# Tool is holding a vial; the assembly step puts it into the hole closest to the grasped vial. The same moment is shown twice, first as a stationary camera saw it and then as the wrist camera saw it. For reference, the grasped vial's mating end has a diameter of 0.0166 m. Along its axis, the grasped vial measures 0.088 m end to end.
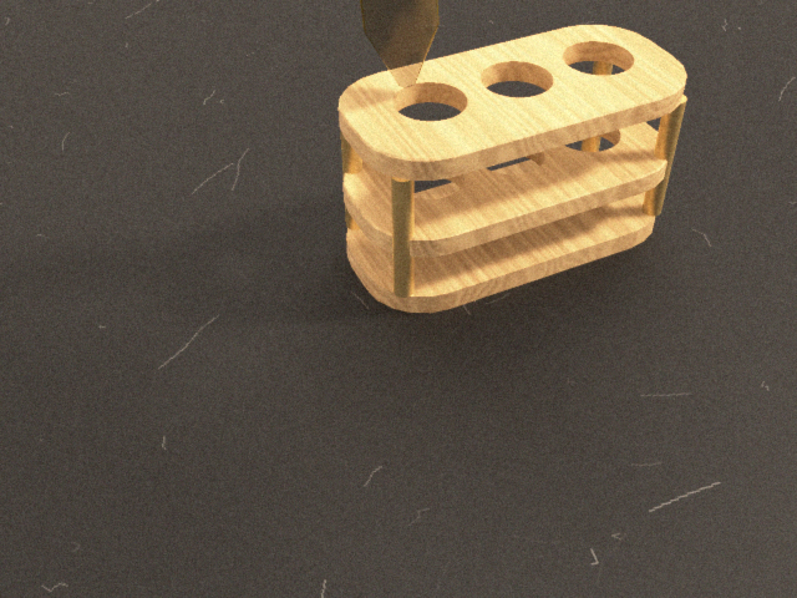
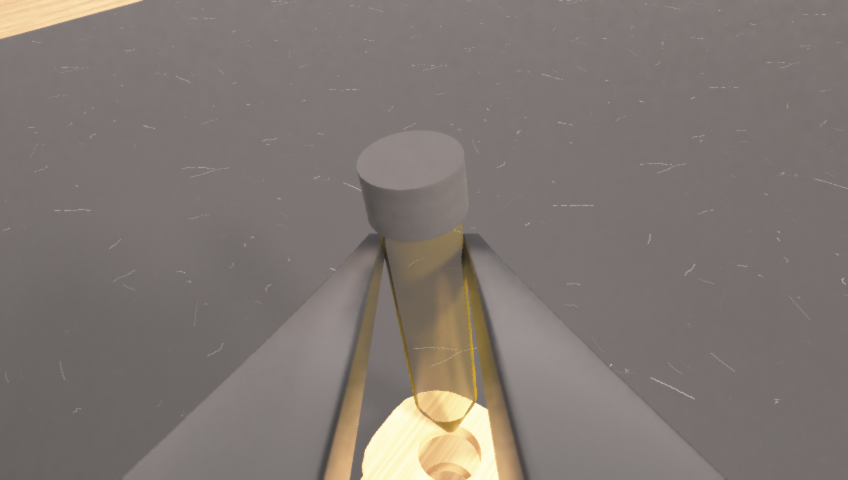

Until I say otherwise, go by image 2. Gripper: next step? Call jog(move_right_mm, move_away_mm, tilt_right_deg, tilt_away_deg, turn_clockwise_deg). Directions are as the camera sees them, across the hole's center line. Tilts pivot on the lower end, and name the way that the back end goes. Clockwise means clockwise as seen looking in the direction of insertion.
jog(0.2, -6.4, 7, -1, 0)
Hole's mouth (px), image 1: (430, 101)
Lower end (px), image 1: (406, 82)
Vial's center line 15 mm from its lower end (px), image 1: (401, 24)
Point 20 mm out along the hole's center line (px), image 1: (431, 18)
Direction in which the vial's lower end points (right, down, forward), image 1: [0.09, 0.68, 0.73]
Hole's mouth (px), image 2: (449, 452)
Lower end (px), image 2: (450, 426)
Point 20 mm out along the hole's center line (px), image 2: (451, 411)
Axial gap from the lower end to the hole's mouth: 3 mm
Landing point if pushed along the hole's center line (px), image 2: (449, 431)
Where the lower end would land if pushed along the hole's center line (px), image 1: (406, 93)
